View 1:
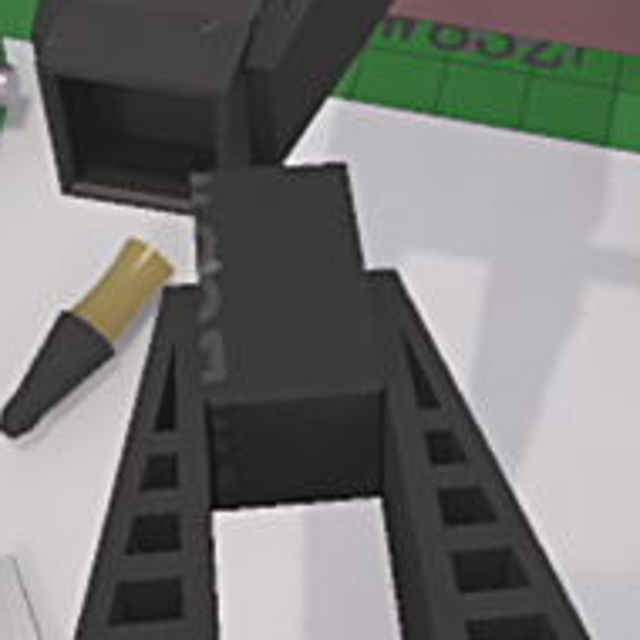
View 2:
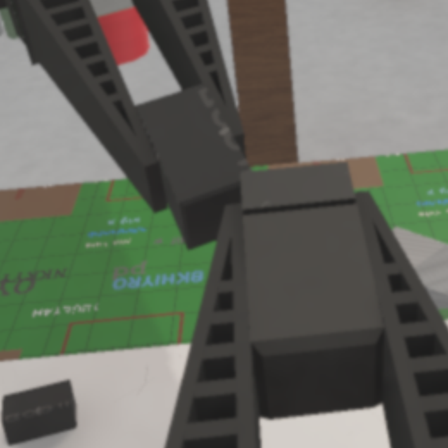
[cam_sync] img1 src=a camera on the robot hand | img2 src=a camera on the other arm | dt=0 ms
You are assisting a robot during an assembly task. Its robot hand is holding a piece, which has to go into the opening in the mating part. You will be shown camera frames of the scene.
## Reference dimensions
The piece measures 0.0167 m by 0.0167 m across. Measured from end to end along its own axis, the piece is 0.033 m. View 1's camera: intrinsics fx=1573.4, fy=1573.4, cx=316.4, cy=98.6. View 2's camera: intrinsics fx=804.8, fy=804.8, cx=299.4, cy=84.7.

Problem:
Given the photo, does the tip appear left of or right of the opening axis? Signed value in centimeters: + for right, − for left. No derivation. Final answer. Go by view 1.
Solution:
1.65
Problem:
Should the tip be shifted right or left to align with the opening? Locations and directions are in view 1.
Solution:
Left
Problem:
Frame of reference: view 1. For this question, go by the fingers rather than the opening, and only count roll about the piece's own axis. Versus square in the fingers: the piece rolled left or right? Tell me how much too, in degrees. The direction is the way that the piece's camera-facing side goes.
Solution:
0.0 degrees
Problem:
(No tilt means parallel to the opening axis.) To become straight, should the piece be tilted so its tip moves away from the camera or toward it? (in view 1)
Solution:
It should be tilted so its tip moves toward the camera.
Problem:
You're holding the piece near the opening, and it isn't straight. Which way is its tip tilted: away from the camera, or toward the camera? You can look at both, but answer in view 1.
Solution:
away
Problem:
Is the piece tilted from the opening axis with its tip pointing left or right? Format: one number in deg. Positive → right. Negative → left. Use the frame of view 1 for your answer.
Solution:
-15.7
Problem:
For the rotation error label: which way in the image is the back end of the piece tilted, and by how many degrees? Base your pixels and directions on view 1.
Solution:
Right, 15.7°
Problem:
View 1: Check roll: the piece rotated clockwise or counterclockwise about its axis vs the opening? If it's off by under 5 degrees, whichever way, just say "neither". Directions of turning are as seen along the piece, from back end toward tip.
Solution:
neither
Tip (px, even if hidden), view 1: [270, 220]
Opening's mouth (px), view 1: [139, 146]
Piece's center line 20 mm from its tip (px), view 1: [286, 354]
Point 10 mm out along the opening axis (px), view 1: [110, 213]
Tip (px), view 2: [221, 216]
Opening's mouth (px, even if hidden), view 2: [296, 205]
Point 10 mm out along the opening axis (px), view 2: [292, 173]
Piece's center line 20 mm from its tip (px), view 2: [190, 153]
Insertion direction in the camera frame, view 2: [0.10, 0.58, -0.81]
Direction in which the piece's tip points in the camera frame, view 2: [0.42, 0.62, -0.66]
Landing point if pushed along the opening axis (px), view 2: [222, 228]
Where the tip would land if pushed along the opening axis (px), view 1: [279, 196]
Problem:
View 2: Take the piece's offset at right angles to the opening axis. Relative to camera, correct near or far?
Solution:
Near
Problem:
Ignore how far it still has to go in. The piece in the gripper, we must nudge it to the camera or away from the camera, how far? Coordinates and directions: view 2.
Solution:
To the camera, 4.7 mm.
